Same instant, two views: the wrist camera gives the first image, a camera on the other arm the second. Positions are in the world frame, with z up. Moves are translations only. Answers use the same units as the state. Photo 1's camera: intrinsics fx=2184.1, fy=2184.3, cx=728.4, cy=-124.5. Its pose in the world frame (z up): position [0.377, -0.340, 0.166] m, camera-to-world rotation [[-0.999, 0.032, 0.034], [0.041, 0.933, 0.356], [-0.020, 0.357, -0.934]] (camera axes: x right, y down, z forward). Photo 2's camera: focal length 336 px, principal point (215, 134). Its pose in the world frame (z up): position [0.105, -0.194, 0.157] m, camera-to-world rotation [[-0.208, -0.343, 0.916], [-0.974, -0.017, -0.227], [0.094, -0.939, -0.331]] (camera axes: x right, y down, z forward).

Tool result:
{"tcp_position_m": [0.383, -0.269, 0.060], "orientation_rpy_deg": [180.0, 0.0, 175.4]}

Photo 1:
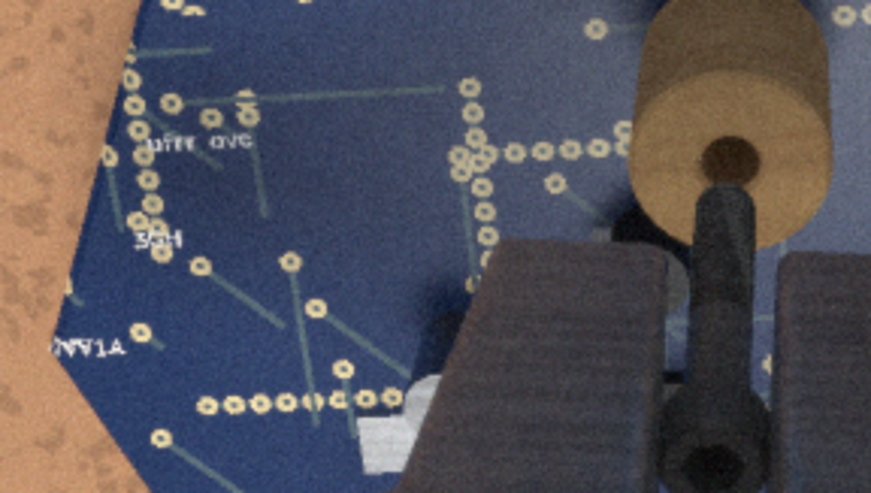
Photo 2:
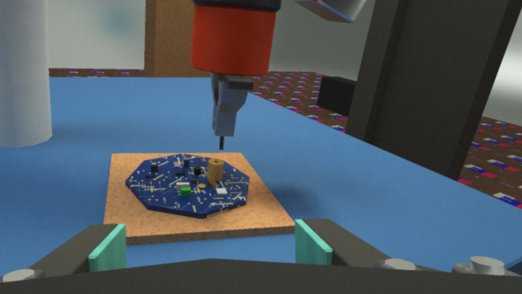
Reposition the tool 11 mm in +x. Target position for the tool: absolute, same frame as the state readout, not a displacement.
[0.394, -0.269, 0.060]
